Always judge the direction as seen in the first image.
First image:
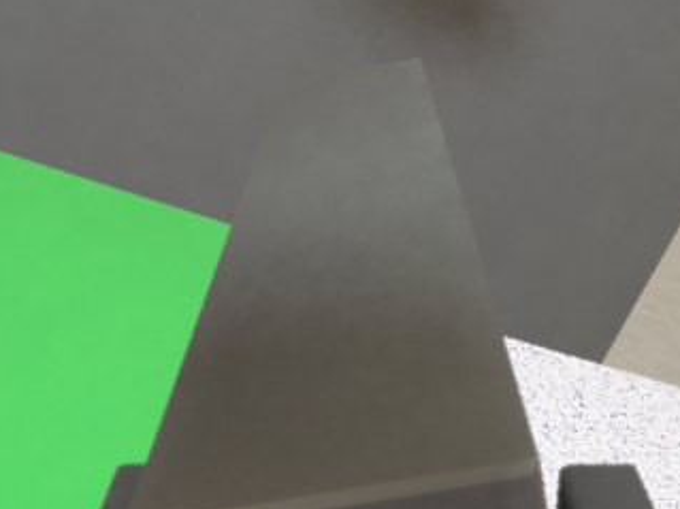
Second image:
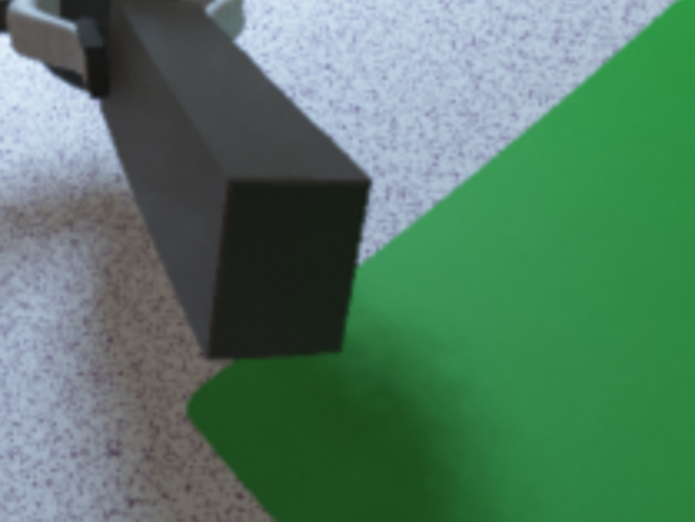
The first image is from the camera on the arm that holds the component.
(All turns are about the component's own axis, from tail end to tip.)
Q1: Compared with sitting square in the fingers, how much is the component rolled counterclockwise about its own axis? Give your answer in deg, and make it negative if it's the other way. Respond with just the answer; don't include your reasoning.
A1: 11.1
